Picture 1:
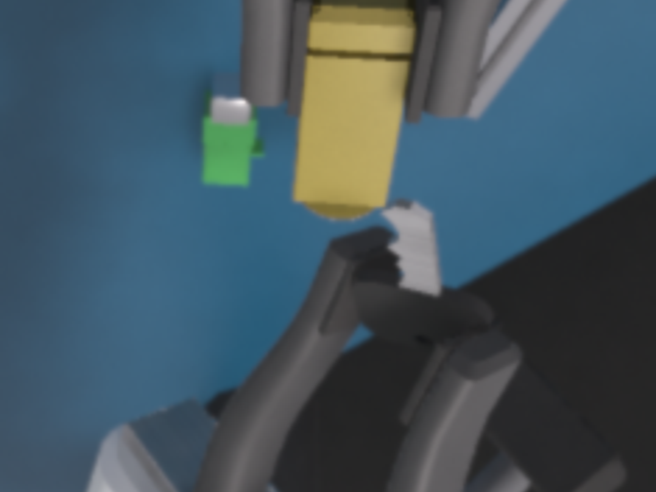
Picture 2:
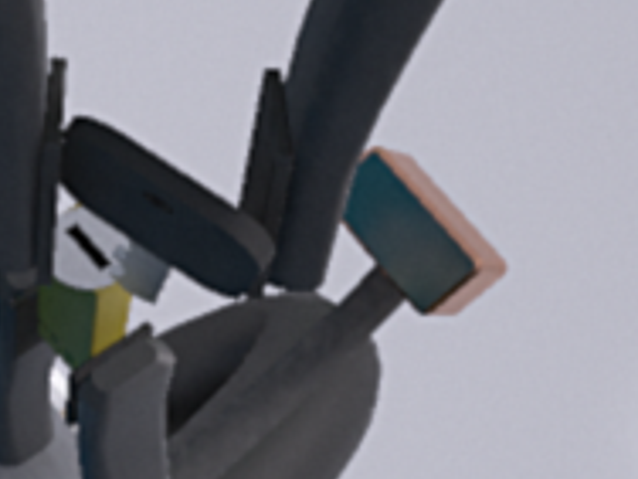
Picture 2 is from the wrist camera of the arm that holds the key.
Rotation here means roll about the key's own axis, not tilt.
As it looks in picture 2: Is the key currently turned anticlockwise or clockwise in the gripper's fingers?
clockwise

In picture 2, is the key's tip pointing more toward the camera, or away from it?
away
